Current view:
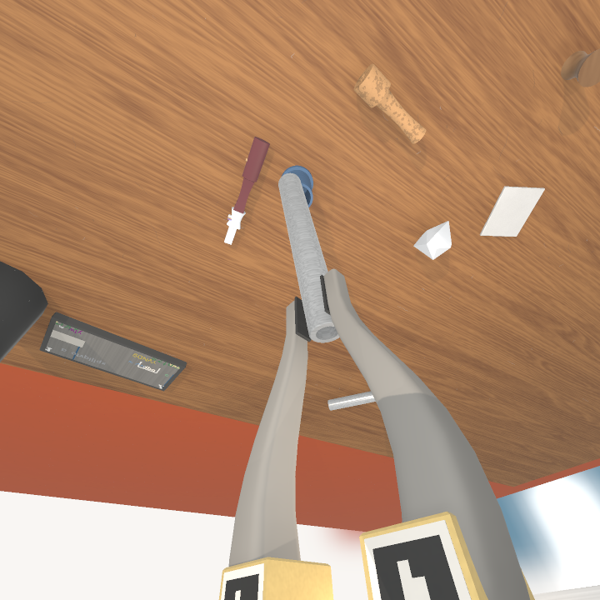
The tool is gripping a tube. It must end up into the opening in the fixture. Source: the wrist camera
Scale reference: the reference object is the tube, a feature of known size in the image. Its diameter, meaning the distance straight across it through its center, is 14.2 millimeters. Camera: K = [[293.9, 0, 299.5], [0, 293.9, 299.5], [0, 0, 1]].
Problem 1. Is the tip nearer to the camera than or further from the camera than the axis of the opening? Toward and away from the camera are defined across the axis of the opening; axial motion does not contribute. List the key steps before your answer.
Tip at (289, 184), opening at (297, 198)
Gap along the axis ≈ 2.8 mm
Pushed straight in, it lands at (289, 182)
Its miss has a component of 16.1 px nearer to the camera
Scale that way ≈ 1.54 px/mm
Offset = 16.1 / 1.54 = 10.5 mm
=> Nearer
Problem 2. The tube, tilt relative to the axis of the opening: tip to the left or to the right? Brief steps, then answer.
Tip at (289, 184)
50 mm back along its center line: (301, 232)
If it were straight, that would be at (290, 219)
The difference has a component of 11.0 px to the right
At about 1.95 px/mm, that's 11.0 / 1.95 = 5.6 mm
Its rear end leans asin(5.6 / 50) = 6° that way, so its tip points to the left
=> Left
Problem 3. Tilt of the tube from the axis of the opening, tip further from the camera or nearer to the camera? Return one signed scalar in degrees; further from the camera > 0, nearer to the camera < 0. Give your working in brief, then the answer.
If it were straight, the tube would be seen about 20° from end-on
It's seen about 29° from end-on
Its rear end leans 29 - 20 = 9° further from the camera, so its tip points nearer to the camera
=> -9
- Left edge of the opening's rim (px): (285, 198)
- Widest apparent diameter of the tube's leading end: 23 px
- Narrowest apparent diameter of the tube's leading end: 21 px
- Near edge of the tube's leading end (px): (289, 173)
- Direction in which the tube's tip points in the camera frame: [-0.15, -0.76, 0.63]
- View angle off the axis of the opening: 22°
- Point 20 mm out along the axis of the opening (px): (298, 211)
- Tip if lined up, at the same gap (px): (298, 199)
